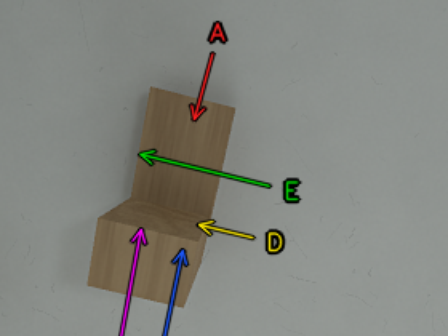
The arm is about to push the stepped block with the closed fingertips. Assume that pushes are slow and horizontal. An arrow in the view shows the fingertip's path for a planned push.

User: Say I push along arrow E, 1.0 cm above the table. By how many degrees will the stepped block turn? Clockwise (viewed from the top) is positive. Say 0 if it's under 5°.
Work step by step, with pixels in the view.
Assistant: The push goes from (269, 186) to (140, 154).
In the view, it goes mostly left.
The center of mass is at (166, 214). Projected to the push's height, it's at (171, 208).
The push's line passes above the center of mass.
Pushing left, above the center of mass, turns it counterclockwise.
Answer: -54
